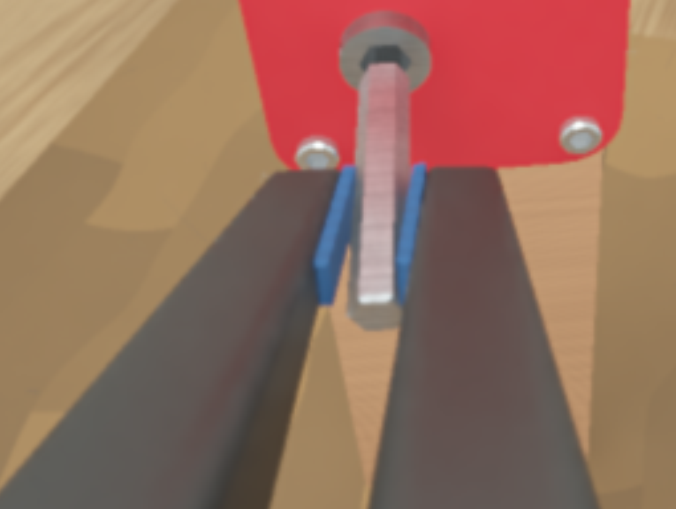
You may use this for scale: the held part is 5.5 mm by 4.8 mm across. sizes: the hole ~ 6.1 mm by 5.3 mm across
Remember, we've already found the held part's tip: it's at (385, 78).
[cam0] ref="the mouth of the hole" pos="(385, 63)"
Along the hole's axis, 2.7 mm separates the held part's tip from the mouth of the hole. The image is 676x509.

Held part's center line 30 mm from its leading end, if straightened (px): (380, 302)
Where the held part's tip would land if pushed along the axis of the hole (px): (385, 63)
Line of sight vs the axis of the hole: 39 degrees
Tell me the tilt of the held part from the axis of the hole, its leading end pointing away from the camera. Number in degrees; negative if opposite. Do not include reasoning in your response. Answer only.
0
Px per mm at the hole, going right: 8.9
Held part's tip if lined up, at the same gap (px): (385, 78)
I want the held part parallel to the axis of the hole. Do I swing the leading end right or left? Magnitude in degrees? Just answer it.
0 degrees
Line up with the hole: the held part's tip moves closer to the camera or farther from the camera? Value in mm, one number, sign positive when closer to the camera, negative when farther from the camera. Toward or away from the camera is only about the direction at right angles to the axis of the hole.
0.0
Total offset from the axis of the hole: 0.0 mm
